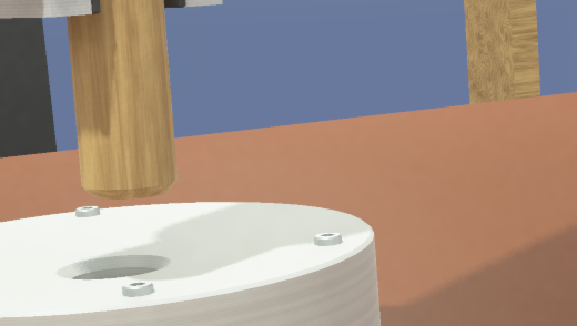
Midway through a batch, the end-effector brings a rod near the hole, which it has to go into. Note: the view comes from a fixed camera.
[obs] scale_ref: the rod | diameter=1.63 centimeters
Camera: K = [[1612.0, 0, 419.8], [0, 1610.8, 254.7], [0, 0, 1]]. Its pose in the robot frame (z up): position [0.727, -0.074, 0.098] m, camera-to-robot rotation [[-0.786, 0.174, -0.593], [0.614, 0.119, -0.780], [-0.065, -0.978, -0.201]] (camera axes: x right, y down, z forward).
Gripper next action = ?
Move the rod 4.2 mm left and 15.7 mm farther from the camera. Then guide it straight in.
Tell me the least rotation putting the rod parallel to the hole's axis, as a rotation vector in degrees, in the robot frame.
[0, 1, 0]
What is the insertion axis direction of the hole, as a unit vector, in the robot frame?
[0.00, 0.00, -1.00]
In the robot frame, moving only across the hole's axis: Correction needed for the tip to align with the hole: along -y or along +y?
-y
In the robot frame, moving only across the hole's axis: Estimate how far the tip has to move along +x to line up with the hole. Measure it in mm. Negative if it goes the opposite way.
-3.3
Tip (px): [130, 194]
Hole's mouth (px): [114, 266]
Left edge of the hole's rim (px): [66, 271]
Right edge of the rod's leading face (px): [166, 191]
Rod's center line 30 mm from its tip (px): [116, 18]
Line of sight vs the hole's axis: 79°
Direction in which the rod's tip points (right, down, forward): [0.05, 0.98, 0.19]
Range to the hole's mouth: 30.0 cm
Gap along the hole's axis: 15.5 mm
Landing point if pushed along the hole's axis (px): [139, 281]
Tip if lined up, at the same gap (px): [105, 183]
